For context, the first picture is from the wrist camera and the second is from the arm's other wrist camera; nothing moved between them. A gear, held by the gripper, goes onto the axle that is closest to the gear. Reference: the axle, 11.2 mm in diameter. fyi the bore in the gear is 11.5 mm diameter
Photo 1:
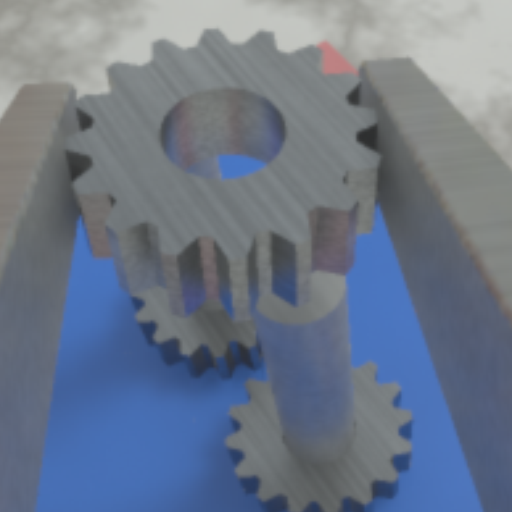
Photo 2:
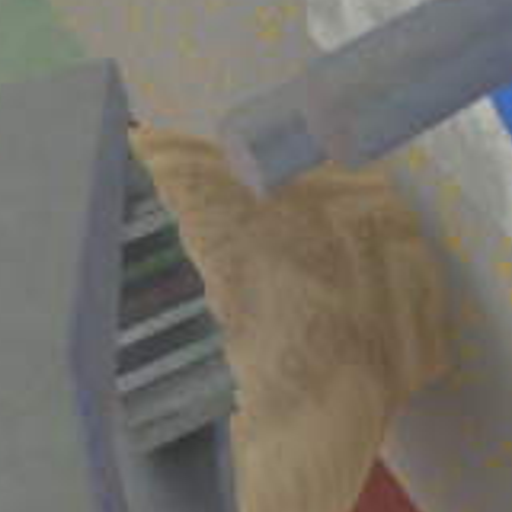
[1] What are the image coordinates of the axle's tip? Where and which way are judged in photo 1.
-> (296, 281)
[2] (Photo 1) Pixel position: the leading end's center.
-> (227, 198)
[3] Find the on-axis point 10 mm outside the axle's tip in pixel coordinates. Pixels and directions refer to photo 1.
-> (289, 236)
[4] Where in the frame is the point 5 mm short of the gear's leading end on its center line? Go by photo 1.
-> (225, 165)
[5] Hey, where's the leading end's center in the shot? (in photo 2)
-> (170, 269)
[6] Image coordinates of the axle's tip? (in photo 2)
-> (325, 120)
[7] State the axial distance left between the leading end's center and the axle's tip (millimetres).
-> 19.6 mm
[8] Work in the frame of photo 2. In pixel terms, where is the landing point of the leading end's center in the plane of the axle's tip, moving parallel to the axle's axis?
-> (344, 169)
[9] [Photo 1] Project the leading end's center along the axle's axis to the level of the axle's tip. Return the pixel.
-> (249, 291)
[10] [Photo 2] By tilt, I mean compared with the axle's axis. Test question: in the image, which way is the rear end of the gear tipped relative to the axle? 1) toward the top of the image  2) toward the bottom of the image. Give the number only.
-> 1
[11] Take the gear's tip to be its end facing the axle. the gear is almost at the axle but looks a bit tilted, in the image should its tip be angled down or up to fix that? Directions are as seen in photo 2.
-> its tip should be angled up.
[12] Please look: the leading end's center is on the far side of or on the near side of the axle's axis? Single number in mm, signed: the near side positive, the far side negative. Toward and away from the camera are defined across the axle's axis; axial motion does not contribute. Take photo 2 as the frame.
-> -2.2
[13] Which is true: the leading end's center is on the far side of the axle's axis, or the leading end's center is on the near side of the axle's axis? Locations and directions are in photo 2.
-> Far side
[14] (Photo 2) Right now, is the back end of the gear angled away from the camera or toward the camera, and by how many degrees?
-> Away from the camera, 2 degrees
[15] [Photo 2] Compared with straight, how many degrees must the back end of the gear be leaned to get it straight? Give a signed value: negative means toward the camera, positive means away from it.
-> -2°
